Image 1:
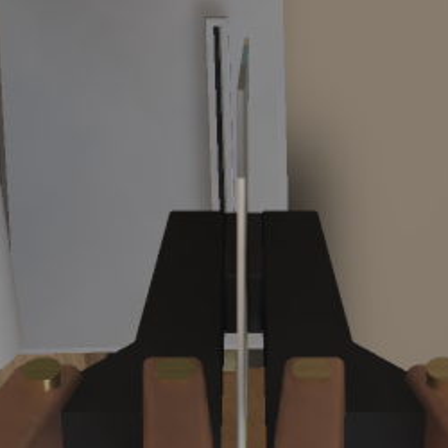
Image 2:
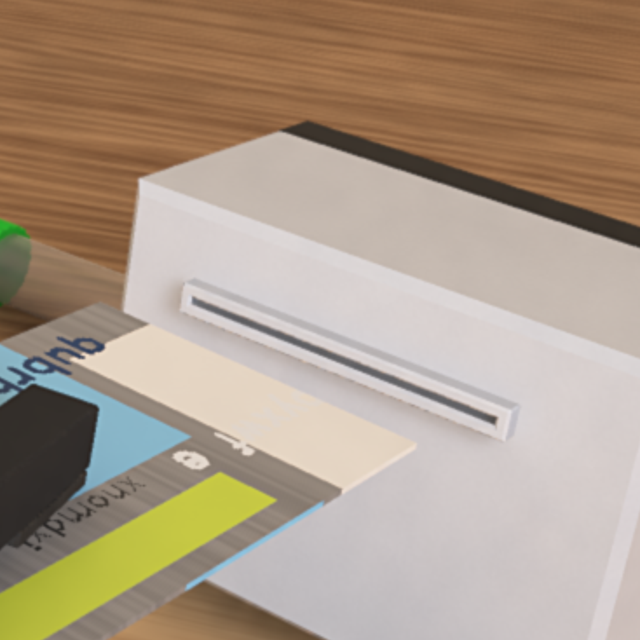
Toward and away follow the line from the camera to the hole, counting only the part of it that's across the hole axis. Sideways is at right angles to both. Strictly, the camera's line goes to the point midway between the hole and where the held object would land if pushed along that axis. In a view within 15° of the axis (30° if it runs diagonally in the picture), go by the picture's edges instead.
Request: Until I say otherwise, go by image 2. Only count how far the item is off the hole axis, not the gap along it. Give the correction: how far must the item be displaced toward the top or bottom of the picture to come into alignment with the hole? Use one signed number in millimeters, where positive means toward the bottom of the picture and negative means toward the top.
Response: +4.0 mm

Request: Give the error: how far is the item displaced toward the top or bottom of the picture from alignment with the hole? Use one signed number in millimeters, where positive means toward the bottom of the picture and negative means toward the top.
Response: -4.0 mm

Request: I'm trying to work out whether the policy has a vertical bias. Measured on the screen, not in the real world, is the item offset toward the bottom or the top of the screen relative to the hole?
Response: Top

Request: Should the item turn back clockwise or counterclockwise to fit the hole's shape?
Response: counterclockwise

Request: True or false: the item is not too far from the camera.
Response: True

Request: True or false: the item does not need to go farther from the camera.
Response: False

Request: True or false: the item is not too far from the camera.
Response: True
